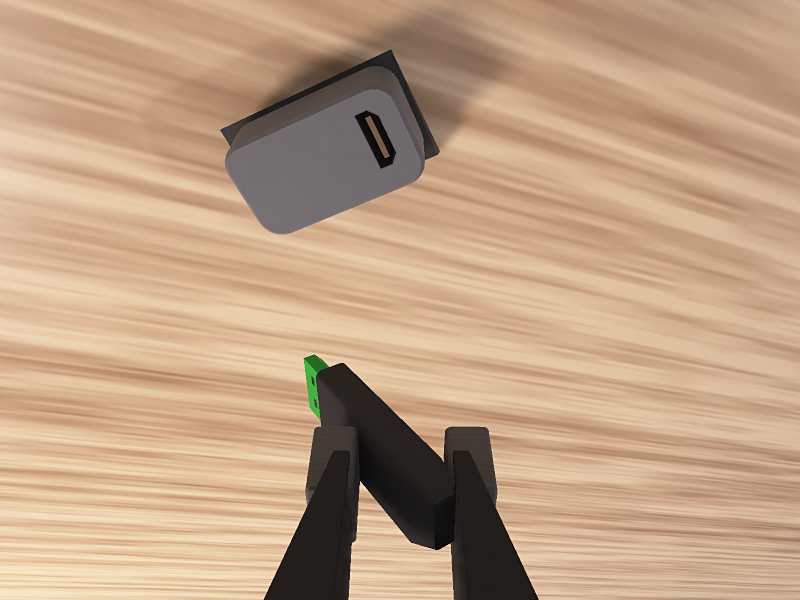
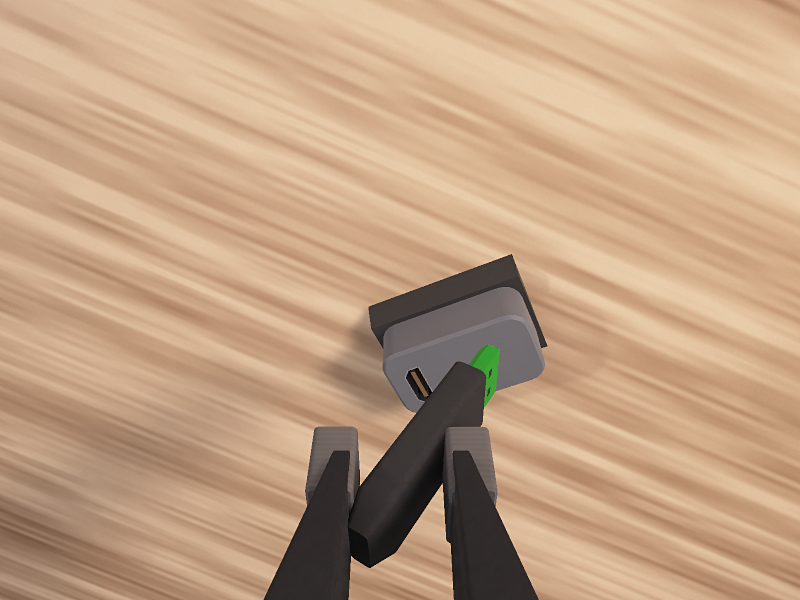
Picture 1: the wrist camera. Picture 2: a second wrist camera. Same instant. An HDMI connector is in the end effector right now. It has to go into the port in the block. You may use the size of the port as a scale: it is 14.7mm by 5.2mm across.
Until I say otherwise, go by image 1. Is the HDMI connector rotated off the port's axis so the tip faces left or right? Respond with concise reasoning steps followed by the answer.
Tip at (315, 379)
50 mm back along its center line: (442, 519)
If it were straight, that would be at (282, 581)
The difference has a component of 150.5 px right
At about 5.84 px/mm, that's 150.5 / 5.84 = 25.8 mm
Its tail end leans asin(25.8 / 50) = 31° that way, so its tip points left
=> left
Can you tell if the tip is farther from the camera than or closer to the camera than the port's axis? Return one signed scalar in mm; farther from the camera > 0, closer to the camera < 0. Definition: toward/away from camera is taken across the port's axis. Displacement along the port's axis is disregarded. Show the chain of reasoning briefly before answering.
Image 1: tip at (315, 379), port at (377, 138)
Image 2: tip at (489, 366), port at (419, 386)
Let g be the gap along the axis, d the offset away from image 1's camera, and s the offset to the right in image 1
s ≈ -7.3 mm
In image 1 it looks 55.0 mm out along the axis: 0.37 g + 0.93 d + 0.06 s = 55.0
In image 2 it looks -4.0 mm out along the axis: 0.68 g - 0.72 d - 0.14 s = -4.0
Solving: g = 39.2 mm, d = 44.0 mm
=> 44.0
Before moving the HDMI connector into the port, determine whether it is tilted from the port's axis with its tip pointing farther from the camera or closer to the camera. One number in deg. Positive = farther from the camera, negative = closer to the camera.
13
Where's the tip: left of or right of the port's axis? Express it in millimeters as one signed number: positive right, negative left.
-7.3
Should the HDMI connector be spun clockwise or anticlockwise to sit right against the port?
anticlockwise
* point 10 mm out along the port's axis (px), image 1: (376, 155)
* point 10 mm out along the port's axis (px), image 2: (420, 408)
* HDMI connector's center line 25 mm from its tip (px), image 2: (432, 444)
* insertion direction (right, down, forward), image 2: [0.01, -0.58, 0.82]
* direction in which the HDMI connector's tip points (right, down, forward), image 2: [0.55, -0.57, 0.61]
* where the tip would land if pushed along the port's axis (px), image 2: (473, 271)
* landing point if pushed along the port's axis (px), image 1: (330, 284)
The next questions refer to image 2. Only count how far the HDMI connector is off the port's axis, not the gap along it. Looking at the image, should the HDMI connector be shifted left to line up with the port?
Yes
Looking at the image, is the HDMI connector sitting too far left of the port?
No
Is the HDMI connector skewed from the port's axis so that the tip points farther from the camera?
no
